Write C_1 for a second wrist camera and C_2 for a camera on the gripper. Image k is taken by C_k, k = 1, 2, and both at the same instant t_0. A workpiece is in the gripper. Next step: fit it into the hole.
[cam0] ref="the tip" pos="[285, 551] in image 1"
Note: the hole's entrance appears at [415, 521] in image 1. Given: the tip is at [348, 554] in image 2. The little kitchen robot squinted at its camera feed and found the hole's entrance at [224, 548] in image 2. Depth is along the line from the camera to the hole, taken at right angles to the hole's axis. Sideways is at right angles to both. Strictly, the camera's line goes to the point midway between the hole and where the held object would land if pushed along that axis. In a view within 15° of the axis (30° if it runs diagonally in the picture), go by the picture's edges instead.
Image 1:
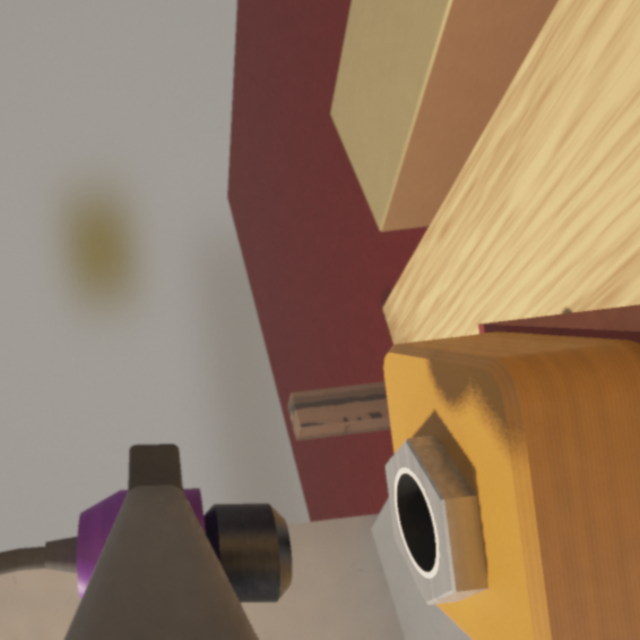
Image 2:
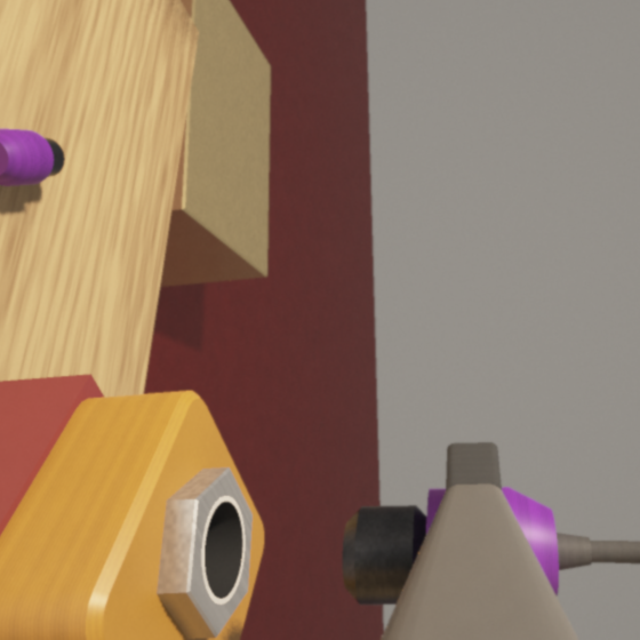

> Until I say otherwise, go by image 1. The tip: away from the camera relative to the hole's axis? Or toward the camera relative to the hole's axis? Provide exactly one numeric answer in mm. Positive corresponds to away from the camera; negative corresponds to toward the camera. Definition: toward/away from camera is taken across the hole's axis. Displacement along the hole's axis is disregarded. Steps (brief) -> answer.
Image 1: tip at [285, 551], hole at [415, 521]
Image 2: tip at [348, 554], hole at [224, 548]
Let g be the gap along the axis, d the offset away from image 1's camera, and s the offset downward in image 1
s ≈ 2.3 mm
In image 1 it looks 21.2 mm out along the axis: 0.95 g + 0.32 d = 21.2
In image 2 it looks 1.9 mm across the axis (down is positive): -0.97 d - 0.25 s = 1.9
Solving: g = 23.2 mm, d = -2.6 mm
Final answer: -2.6
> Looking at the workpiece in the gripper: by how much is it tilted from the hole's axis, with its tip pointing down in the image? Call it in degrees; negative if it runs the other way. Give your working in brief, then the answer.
Tip at [285, 551]
30 mm back along its center line: [108, 554]
If it were straight, that would be at [109, 571]
The difference has a component of 17.6 px up in the image
At about 6.29 px/mm, that's 17.6 / 6.29 = 2.8 mm
Its back end leans asin(2.8 / 30) = 5° that way, so its tip points down in the image
Final answer: +5
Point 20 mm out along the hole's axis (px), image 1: [299, 535]
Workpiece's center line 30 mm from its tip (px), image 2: [525, 551]
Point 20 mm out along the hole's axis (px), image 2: [333, 543]
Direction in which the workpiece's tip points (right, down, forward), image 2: [-1.00, 0.03, 0.05]
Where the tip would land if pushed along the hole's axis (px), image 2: [217, 560]
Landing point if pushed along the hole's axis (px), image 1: [423, 535]
